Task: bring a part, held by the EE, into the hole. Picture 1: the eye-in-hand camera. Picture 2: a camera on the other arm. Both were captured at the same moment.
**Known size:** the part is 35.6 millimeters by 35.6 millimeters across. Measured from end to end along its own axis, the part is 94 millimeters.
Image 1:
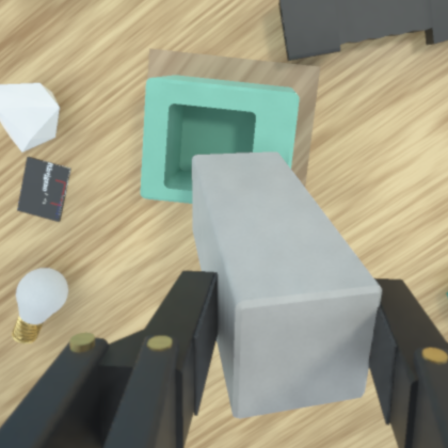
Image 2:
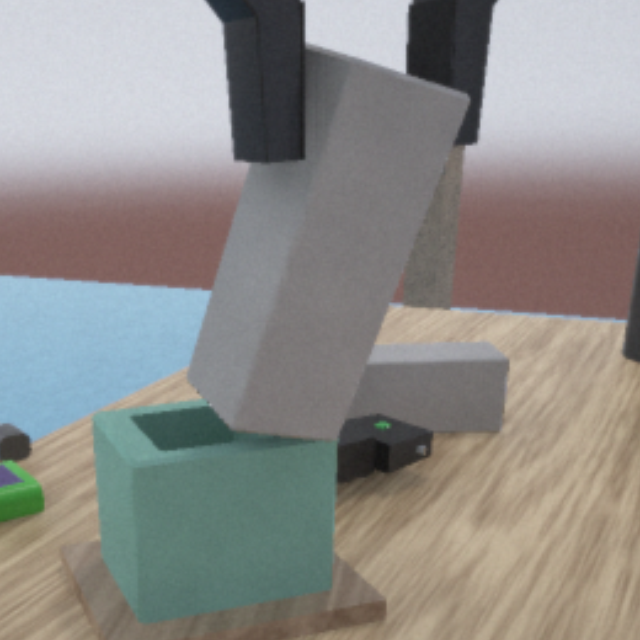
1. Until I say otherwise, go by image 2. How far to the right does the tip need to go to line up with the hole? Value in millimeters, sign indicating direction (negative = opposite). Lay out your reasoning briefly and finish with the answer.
Tip at (258, 410), hole at (200, 425)
Gap along the axis ≈ 7.2 mm
Pushed straight in, it lands at (258, 434)
Its miss has a component of 57.8 px to the right
Scale that way ≈ 3.33 px/mm
Offset = 57.8 / 3.33 = 17.4 mm
Answer: -17.4
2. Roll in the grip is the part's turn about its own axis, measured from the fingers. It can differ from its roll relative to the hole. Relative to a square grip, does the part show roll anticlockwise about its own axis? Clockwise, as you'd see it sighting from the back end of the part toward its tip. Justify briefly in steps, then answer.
Across its tip, its midline runs from (208, 404) to (306, 416)
Square in the fingers, that would run from (209, 405) to (305, 416)
So it's rolled about 2° clockwise
Answer: No
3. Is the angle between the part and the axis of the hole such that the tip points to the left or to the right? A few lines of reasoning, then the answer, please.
Tip at (258, 410)
50 mm back along its center line: (317, 242)
If it were straight, that would be at (259, 232)
The difference has a component of 57.5 px to the right
At about 3.74 px/mm, that's 57.5 / 3.74 = 15.4 mm
Its back end leans asin(15.4 / 50) = 18° that way, so its tip points to the left
Answer: Left
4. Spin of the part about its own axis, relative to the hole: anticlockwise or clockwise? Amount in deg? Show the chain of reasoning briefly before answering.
Across its tip, its midline runs from (208, 404) to (306, 416)
Matched to the hole, that would run from (207, 402) to (307, 418)
So it's rolled about 4° anticlockwise
Answer: Anticlockwise, 4 deg
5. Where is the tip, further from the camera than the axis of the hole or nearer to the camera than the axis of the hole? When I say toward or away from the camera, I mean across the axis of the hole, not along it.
Nearer
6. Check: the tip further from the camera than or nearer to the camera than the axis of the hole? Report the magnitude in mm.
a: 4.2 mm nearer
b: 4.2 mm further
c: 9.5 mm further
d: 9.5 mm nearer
d
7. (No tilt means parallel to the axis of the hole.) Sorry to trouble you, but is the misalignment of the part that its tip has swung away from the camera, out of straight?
Yes
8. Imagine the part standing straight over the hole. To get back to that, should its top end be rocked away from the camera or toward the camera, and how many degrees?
Away from the camera, 3 degrees.
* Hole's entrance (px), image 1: (209, 150)
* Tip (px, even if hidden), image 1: (235, 192)
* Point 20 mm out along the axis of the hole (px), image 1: (202, 159)
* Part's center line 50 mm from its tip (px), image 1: (264, 258)
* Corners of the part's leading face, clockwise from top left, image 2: (187, 381), (281, 393), (332, 442), (232, 430)
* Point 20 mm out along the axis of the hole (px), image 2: (199, 360)
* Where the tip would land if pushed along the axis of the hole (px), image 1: (236, 188)
